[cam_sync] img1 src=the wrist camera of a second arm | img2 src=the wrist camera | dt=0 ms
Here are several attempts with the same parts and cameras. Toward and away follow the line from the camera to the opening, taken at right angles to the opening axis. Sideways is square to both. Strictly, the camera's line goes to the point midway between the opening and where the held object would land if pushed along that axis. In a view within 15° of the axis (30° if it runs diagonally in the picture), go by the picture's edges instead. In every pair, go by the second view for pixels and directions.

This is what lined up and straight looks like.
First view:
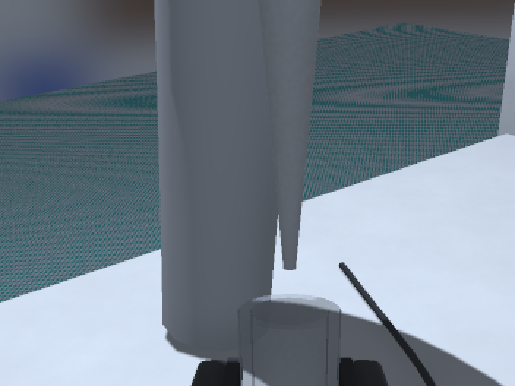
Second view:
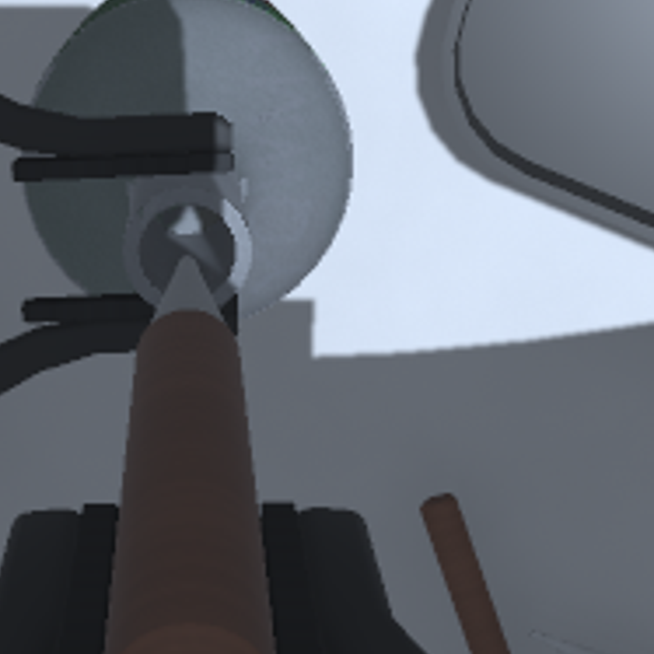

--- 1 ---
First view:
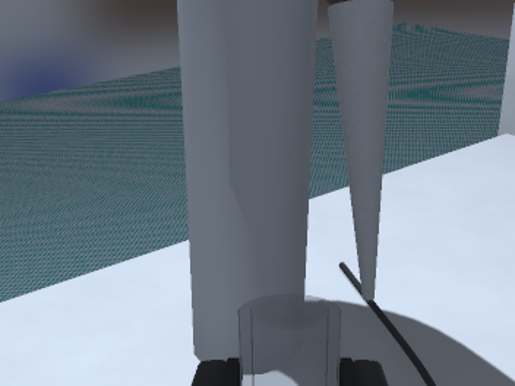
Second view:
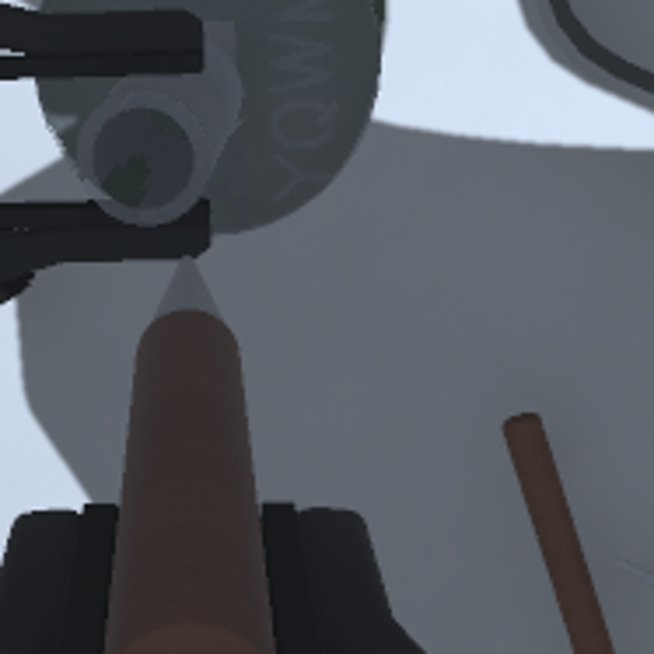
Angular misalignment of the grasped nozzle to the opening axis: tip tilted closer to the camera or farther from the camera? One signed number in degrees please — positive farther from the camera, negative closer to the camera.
6

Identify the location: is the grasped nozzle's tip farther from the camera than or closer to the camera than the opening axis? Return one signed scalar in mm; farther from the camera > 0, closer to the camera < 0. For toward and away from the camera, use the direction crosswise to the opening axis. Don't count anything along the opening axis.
8.2
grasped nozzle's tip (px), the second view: (187, 263)

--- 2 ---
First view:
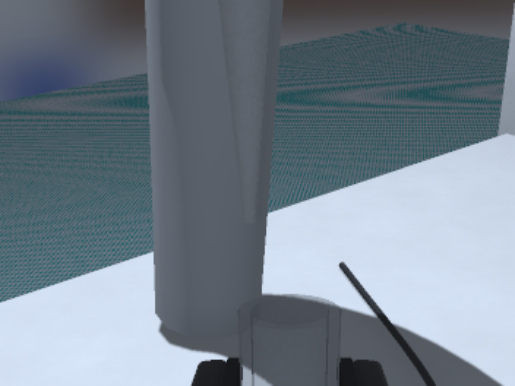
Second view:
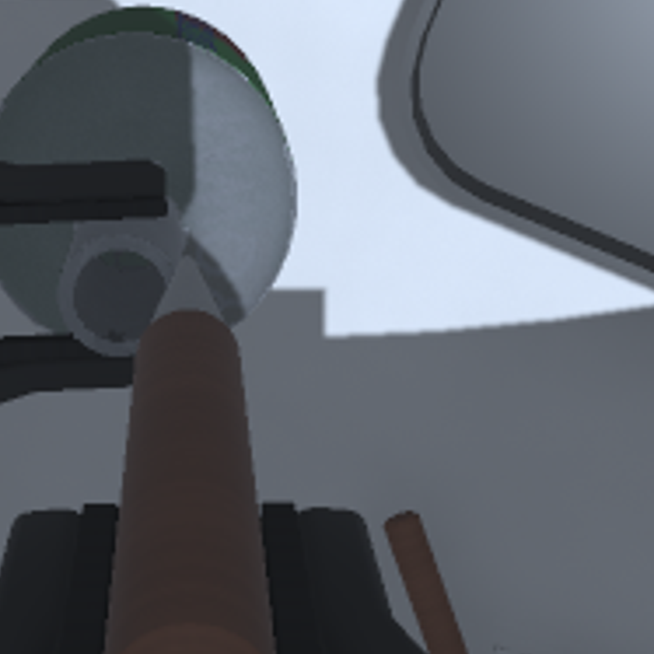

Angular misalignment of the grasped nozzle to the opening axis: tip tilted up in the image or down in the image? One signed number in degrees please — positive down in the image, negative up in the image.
0

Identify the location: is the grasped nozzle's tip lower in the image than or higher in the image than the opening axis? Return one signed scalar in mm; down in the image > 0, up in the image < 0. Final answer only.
-6.4
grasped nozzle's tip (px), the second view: (187, 263)

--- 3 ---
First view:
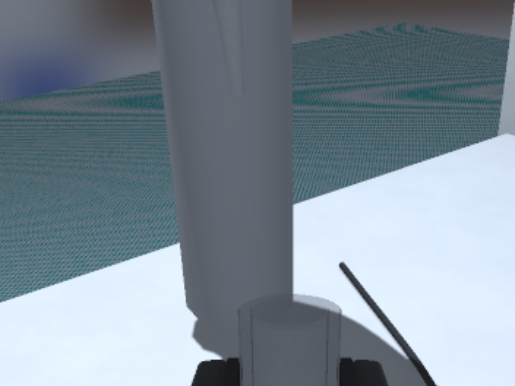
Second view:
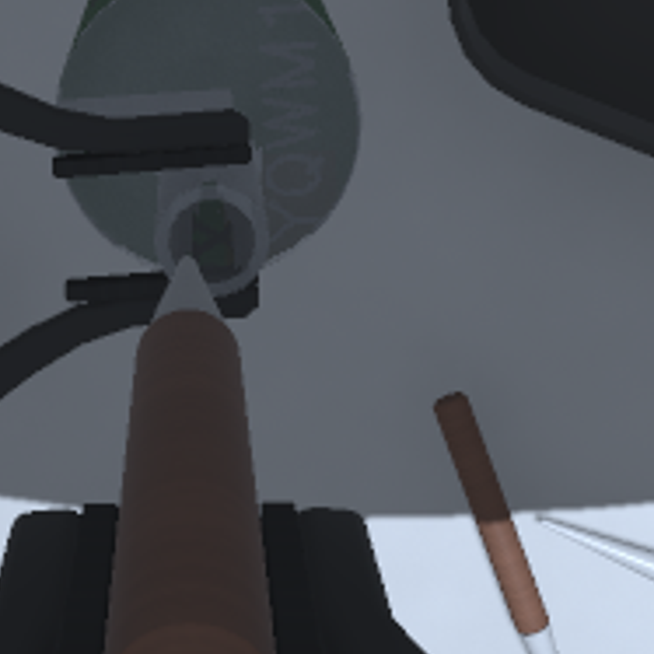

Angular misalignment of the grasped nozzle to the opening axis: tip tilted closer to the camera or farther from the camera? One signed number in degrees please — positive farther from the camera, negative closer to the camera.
5

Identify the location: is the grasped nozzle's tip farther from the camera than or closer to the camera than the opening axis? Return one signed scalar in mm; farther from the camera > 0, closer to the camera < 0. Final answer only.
-6.4
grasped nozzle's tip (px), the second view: (187, 263)

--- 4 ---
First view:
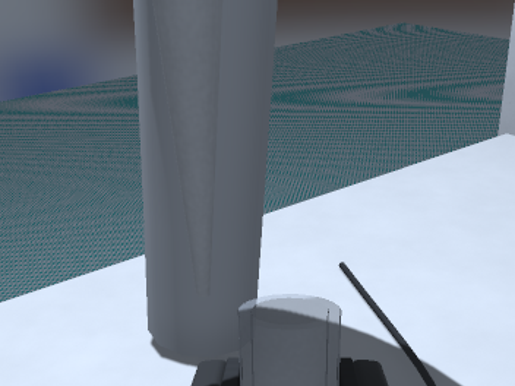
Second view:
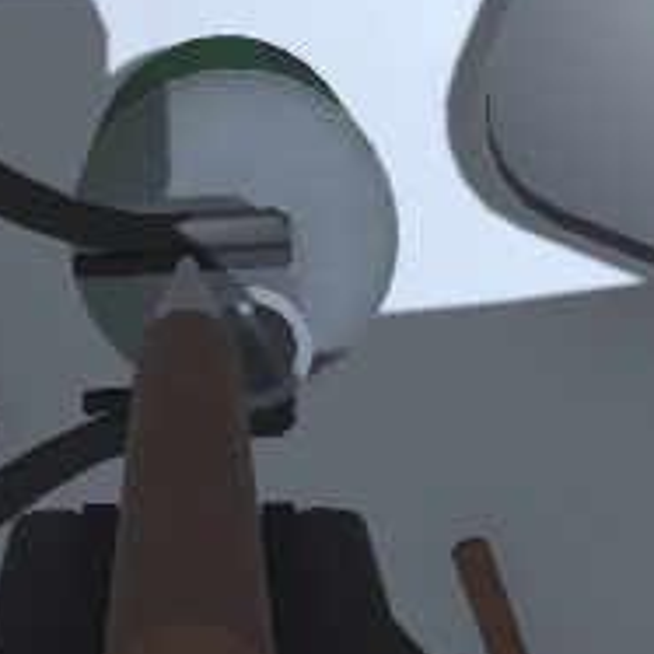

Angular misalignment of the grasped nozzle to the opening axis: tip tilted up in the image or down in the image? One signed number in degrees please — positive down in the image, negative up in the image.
0

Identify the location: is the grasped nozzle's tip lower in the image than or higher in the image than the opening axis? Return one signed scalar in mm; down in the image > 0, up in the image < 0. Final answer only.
-11.4
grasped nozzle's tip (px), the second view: (187, 263)
